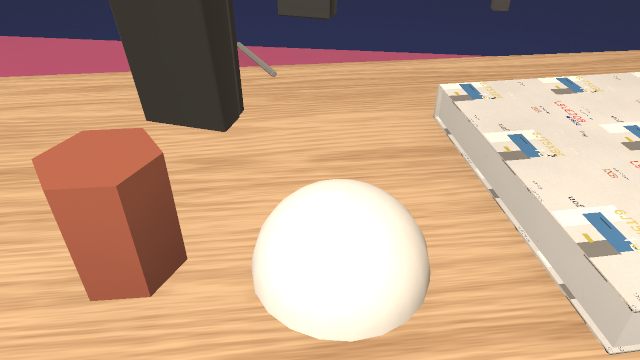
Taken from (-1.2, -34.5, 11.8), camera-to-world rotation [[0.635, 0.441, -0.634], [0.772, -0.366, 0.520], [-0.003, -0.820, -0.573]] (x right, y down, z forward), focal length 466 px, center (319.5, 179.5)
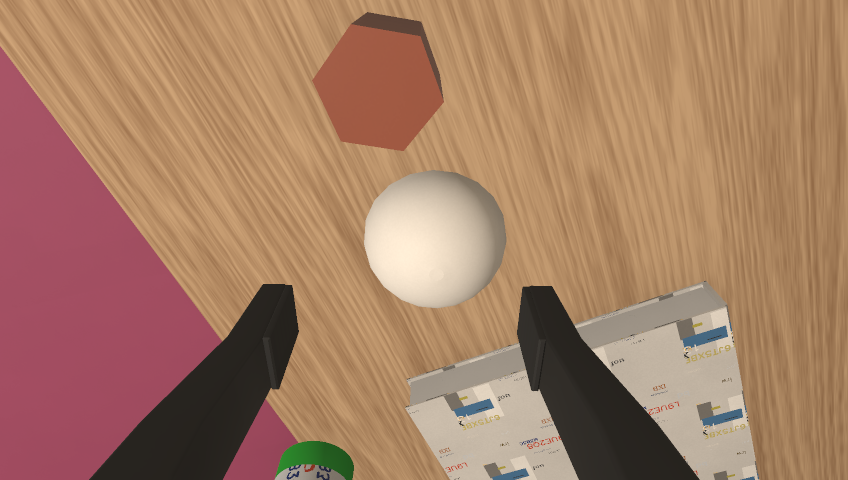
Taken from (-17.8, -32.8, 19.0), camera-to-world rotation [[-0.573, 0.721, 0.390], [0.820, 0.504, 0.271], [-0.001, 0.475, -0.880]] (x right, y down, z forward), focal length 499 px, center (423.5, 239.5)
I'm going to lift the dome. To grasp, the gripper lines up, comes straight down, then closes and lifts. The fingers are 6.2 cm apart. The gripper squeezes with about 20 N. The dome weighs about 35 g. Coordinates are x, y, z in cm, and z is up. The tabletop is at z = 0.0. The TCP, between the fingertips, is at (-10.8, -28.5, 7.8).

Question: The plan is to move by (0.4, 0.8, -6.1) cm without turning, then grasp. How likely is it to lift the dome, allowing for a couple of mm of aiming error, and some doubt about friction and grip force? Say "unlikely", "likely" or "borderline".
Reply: borderline

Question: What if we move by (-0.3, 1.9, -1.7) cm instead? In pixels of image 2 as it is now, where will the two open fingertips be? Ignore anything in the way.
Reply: (365, 298) and (561, 299)

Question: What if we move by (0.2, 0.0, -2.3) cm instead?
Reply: (308, 271) and (502, 272)

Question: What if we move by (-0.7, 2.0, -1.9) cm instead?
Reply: (375, 286) and (570, 287)

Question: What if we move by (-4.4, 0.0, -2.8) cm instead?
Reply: (389, 150) and (601, 151)
